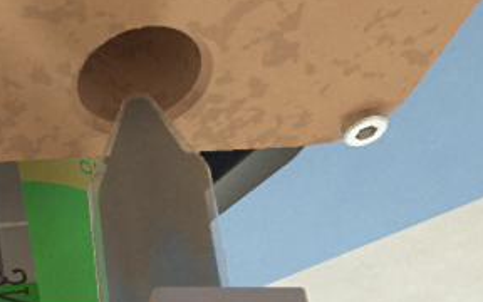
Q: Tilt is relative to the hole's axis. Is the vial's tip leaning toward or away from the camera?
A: It's leaning away from the camera.

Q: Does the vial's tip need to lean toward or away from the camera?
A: It needs to lean toward the camera.

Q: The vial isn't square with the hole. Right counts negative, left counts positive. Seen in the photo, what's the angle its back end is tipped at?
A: 5°

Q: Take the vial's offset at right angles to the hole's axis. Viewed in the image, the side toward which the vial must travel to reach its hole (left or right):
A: Right

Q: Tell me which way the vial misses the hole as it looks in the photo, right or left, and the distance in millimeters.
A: Left, 1 millimeter

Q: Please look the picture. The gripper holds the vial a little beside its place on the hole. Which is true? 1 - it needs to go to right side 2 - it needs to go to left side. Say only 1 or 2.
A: 1

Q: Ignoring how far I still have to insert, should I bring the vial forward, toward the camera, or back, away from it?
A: I should bring it forward.

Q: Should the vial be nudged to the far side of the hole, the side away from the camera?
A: No

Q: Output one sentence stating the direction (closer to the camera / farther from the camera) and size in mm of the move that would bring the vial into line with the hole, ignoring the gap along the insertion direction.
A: Move it 2 mm closer to the camera.
